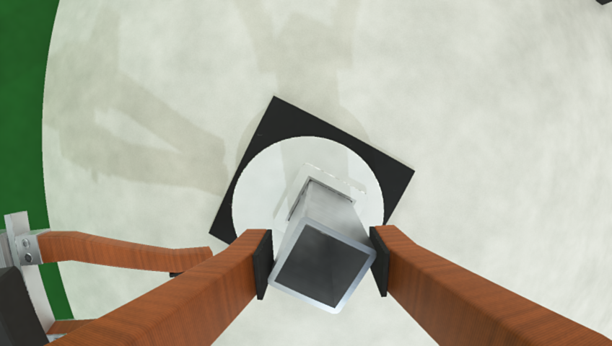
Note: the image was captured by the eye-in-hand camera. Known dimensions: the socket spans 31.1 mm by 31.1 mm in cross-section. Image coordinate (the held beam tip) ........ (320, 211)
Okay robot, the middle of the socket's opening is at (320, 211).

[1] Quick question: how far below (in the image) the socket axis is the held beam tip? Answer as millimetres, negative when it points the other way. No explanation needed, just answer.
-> 0
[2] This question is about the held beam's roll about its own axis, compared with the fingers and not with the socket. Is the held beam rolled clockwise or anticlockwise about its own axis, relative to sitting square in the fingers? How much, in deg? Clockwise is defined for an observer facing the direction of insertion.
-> 29.5° clockwise
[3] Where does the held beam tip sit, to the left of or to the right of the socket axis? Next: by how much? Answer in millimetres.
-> 0 mm
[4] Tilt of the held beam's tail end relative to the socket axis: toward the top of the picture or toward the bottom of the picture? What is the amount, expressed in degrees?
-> 0.0°
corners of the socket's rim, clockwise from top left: (309, 179), (353, 201), (329, 242), (287, 221)
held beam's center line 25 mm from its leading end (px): (320, 222)
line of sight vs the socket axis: 14.5°
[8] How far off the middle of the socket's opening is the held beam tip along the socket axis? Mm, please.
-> Unclear from nearly end-on: about 0 to 11 mm. A side view would help.
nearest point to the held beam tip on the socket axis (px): (320, 211)
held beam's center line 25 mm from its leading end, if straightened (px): (320, 222)
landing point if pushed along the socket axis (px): (320, 211)
